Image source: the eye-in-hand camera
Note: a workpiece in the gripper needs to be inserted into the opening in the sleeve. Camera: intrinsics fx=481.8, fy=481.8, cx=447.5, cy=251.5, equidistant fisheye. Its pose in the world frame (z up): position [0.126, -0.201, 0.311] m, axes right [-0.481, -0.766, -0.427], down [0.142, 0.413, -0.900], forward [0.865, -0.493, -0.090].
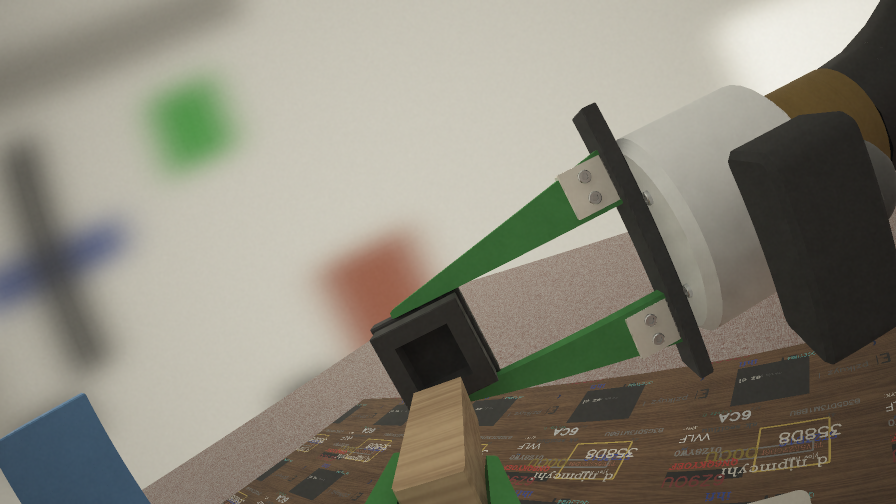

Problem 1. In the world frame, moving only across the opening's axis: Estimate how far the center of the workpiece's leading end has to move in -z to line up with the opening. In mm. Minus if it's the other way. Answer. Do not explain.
-14
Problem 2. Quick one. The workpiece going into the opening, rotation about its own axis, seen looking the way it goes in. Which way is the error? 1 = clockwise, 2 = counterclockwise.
1
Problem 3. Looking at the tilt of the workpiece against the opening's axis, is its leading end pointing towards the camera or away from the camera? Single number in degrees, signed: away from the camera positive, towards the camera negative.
0
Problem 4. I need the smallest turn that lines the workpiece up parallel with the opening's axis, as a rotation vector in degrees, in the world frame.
[0, 0, 0]
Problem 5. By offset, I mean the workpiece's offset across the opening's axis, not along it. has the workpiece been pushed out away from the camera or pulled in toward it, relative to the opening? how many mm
pushed out away from the camera, 13 mm
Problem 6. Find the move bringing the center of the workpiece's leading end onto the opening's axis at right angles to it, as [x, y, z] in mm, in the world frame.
[-0.5, -2.0, 13.9]
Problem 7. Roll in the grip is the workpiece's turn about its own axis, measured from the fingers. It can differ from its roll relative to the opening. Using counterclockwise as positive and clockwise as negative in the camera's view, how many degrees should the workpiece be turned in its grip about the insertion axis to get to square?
-23°
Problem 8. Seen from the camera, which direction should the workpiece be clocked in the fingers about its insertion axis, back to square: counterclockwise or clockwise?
clockwise
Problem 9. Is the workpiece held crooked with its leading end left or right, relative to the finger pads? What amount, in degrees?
0°
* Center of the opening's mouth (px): (434, 361)
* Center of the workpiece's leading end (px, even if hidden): (446, 406)
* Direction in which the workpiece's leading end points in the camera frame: [0.01, -0.05, 1.00]
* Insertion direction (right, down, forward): [0.01, -0.05, 1.00]
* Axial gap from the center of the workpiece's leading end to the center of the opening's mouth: 7 mm
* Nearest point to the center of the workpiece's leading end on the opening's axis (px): (433, 367)
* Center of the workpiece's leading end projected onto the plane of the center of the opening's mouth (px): (446, 398)
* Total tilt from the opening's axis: 0°
